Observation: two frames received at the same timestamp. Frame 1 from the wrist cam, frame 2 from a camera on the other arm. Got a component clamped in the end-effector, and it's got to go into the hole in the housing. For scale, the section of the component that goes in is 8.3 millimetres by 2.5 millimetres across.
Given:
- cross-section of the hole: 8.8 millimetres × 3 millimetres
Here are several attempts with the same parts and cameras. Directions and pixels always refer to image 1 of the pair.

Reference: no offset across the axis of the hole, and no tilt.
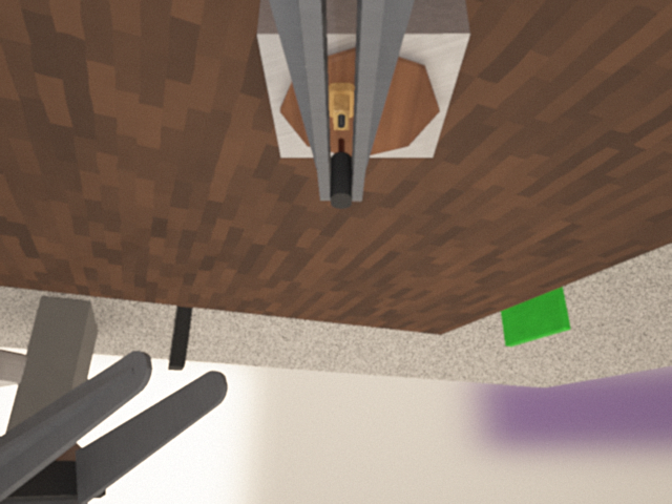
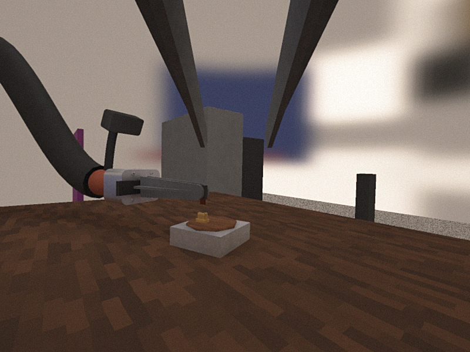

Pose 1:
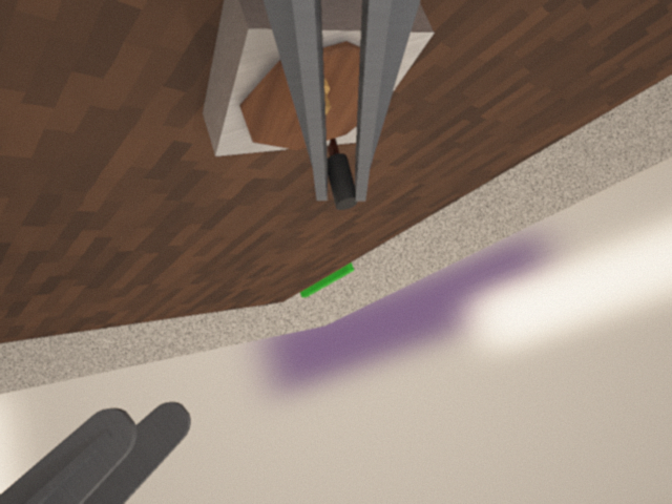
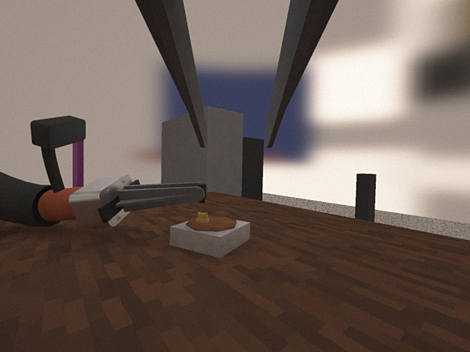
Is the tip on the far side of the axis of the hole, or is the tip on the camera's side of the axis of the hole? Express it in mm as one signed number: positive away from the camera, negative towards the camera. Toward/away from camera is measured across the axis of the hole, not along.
-1.2
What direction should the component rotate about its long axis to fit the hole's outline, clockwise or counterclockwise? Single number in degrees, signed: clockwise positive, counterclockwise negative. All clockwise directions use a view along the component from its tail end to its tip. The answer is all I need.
14
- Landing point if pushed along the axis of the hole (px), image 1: (320, 115)
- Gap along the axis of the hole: 12.6 mm

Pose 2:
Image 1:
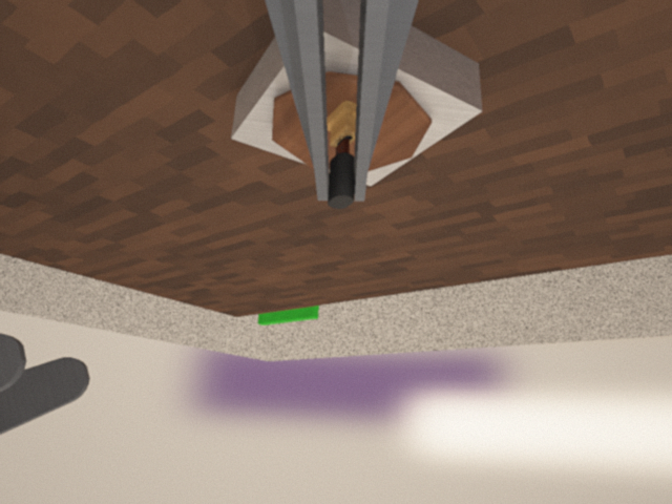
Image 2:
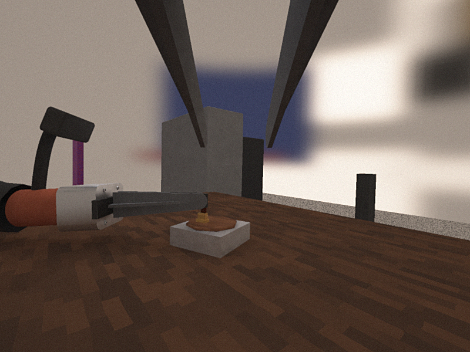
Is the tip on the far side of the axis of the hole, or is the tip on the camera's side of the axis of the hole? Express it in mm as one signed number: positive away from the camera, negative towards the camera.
1.4
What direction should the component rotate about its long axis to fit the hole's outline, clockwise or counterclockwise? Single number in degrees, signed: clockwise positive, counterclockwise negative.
2
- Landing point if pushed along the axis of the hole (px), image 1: (342, 143)
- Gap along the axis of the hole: 0.2 mm
